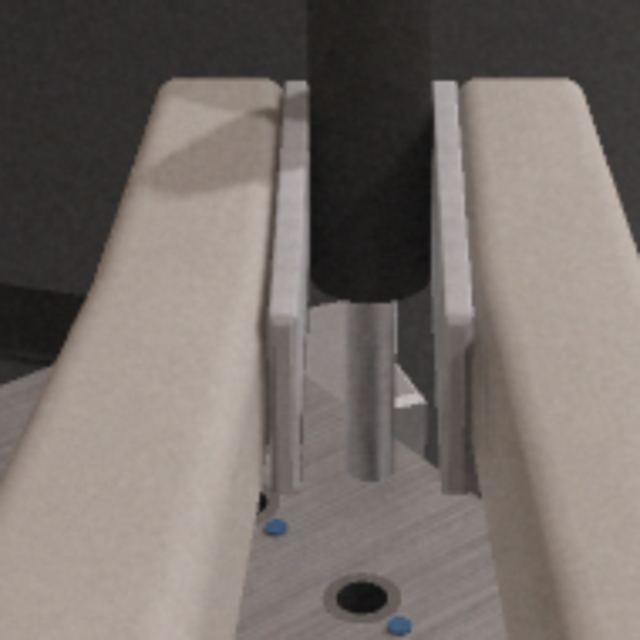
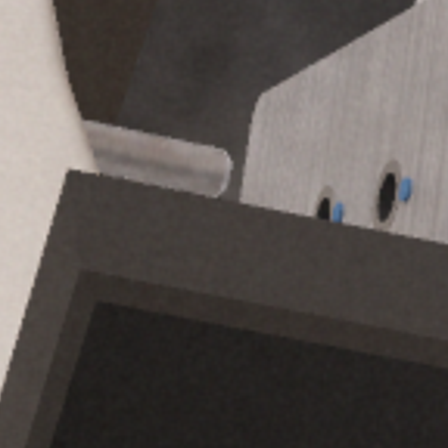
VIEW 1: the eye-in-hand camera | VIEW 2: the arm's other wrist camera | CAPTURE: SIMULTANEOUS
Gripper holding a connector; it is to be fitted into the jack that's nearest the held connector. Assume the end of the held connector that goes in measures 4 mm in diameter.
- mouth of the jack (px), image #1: (361, 598)
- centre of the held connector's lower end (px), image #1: (370, 474)
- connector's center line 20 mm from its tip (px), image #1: (370, 250)
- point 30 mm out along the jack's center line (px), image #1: (361, 286)
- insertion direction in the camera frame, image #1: [0.00, 0.90, 0.44]
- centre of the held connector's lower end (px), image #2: (226, 174)
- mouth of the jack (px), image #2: (387, 197)
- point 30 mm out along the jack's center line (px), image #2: (38, 127)
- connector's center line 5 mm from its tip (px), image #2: (166, 162)
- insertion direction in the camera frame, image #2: [0.97, 0.20, 0.10]
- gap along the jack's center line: 14.6 mm
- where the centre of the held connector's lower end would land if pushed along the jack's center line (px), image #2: (397, 209)
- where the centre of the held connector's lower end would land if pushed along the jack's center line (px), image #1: (370, 622)

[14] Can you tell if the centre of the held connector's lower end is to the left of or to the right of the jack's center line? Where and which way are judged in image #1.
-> right

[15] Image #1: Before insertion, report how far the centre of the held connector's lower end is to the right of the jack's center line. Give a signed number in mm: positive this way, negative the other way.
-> 0.7

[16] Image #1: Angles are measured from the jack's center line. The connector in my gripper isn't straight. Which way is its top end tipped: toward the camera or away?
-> Away from the camera.

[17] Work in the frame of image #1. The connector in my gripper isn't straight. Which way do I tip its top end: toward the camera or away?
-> Toward the camera.

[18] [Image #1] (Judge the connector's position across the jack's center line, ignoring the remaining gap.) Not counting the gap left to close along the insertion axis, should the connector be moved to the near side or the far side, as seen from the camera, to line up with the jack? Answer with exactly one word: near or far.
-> far

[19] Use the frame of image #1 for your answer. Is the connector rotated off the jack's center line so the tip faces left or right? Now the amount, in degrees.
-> 0°
